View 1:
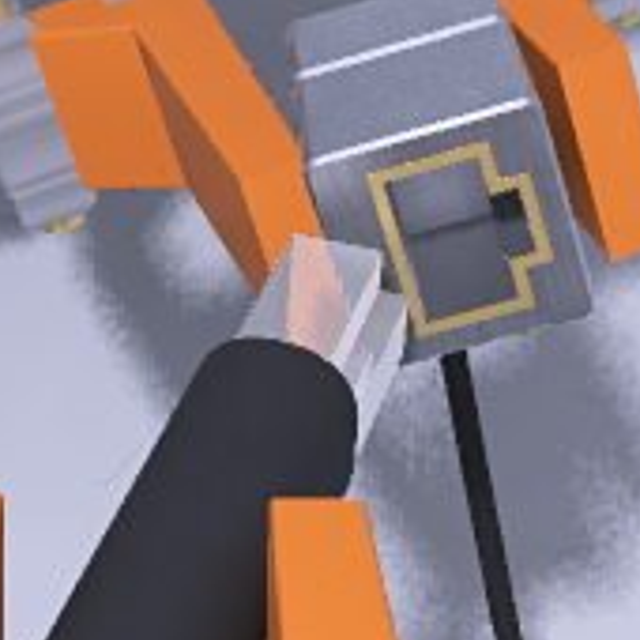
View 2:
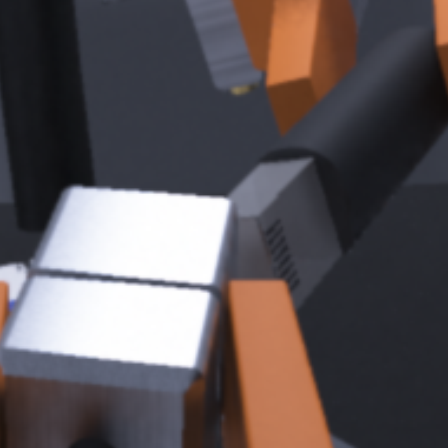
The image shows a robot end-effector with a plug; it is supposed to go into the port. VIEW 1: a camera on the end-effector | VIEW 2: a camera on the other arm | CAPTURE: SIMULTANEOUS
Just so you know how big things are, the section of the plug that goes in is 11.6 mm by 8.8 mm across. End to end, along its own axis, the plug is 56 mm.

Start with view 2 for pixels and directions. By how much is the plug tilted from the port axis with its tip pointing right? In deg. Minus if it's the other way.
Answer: -19
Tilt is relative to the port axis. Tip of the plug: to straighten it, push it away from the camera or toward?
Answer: Toward
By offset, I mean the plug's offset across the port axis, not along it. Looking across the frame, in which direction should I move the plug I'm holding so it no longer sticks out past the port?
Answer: To the left.
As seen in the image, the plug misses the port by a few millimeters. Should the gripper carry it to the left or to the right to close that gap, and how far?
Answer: To the left, 9.6 mm
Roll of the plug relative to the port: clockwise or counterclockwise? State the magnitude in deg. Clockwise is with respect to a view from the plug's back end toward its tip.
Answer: Clockwise, 21°
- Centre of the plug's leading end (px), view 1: (333, 307)
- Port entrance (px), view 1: (451, 240)
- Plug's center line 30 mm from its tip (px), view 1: (210, 554)
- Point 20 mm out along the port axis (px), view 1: (486, 373)
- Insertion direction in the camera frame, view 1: [0.03, -0.39, 0.92]
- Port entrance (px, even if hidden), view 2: (149, 272)
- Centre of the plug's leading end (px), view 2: (245, 269)
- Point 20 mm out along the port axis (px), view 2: (176, 181)
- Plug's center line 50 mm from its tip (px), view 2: (406, 92)
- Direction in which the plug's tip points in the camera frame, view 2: [-0.49, 0.34, -0.80]
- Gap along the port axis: 3.5 mm
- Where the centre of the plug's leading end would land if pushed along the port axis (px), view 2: (242, 287)
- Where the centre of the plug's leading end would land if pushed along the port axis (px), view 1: (329, 285)
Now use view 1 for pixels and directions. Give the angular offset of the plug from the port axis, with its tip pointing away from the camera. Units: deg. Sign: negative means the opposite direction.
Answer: -1
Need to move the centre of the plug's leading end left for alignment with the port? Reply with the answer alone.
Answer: No
